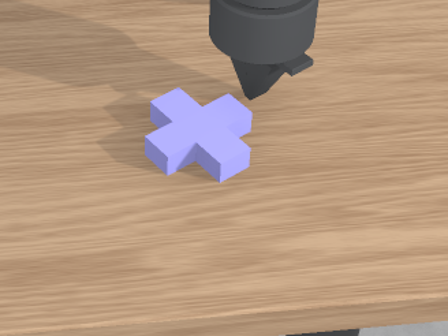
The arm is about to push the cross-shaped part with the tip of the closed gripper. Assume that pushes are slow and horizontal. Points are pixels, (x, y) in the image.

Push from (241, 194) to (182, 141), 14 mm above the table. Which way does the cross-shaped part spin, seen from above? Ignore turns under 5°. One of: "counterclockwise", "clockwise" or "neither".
clockwise
